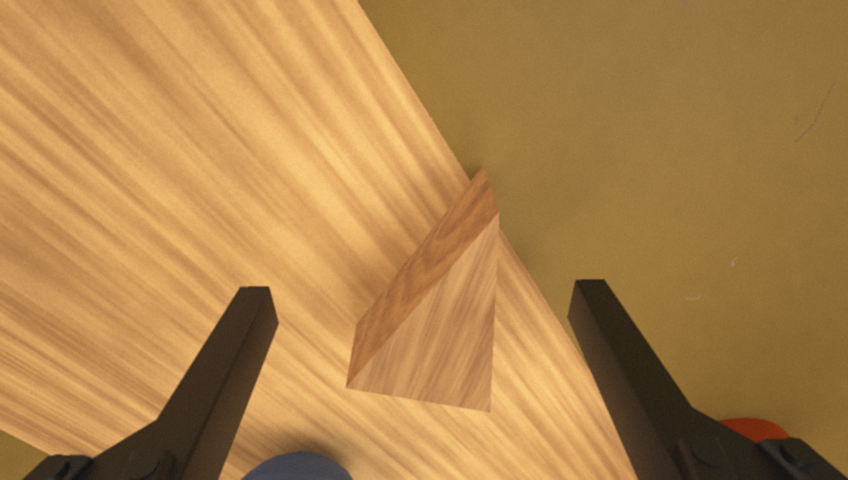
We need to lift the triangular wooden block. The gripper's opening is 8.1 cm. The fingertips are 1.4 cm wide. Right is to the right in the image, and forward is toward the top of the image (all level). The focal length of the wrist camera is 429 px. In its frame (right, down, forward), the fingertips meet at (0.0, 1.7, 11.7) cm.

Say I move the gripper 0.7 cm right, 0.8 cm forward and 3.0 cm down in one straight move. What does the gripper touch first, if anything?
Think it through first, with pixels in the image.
Path of the gripper's tip: (423, 302) to (444, 222)
Height above the table: 2.3 cm to -0.7 cm
After 2.4 cm, a finger hits the table at (574, 218).
Answer: The table

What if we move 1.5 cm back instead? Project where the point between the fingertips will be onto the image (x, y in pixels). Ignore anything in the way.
(423, 343)

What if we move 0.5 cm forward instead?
(422, 287)
